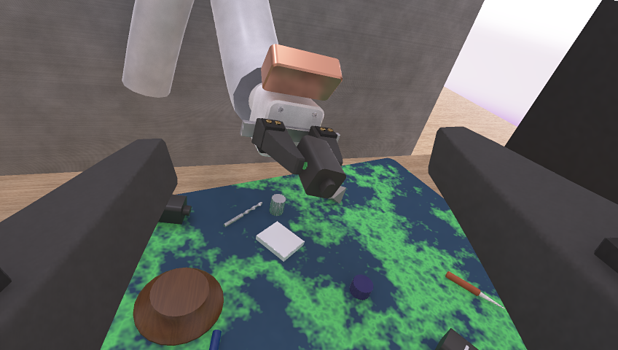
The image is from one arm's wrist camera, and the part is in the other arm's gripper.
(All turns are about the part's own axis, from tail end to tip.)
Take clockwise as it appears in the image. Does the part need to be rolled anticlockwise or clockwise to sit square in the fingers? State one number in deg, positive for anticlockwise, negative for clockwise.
+10

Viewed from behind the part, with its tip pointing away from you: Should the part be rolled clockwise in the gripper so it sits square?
yes

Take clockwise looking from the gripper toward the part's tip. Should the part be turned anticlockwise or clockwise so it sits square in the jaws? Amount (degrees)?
10° clockwise
